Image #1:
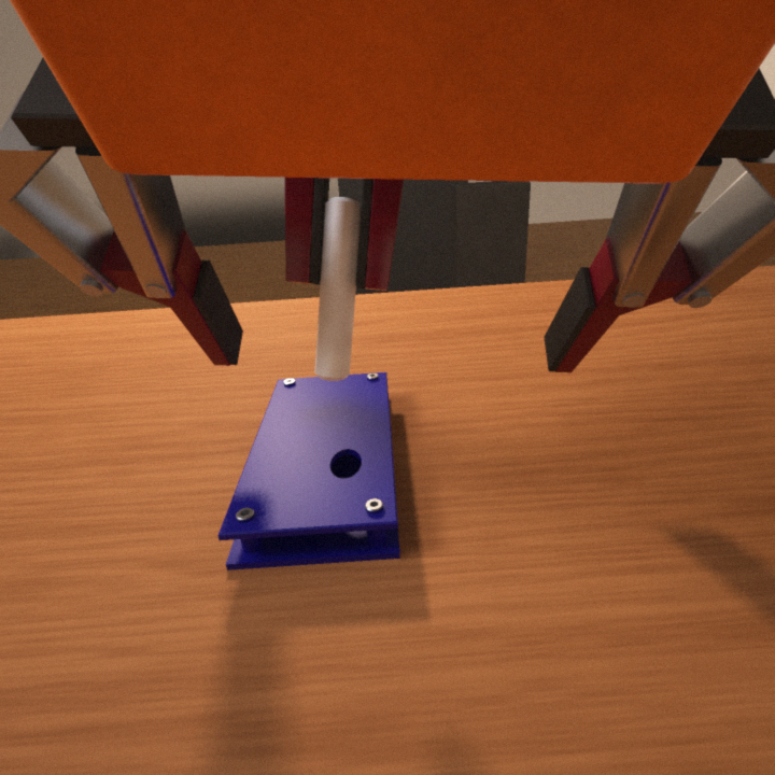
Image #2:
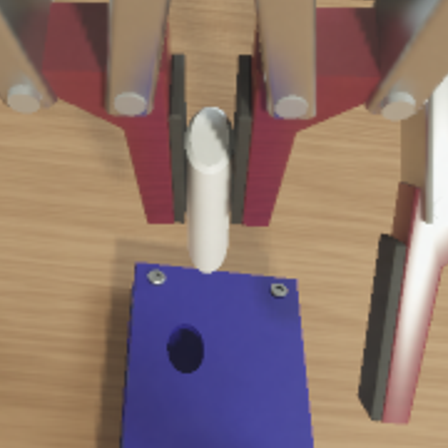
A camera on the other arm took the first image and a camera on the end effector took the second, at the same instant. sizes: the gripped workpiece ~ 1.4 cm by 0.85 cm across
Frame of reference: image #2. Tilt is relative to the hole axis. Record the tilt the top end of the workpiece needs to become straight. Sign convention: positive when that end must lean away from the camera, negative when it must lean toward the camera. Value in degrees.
17.3°
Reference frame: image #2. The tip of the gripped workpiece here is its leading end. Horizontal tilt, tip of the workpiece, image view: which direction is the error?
Right
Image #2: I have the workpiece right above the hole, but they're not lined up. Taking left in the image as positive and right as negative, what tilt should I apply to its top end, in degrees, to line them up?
-5.7°
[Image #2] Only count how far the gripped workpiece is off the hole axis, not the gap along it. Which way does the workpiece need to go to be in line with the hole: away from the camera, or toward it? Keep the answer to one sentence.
It needs to go toward the camera.
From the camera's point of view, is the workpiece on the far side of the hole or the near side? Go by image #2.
The far side
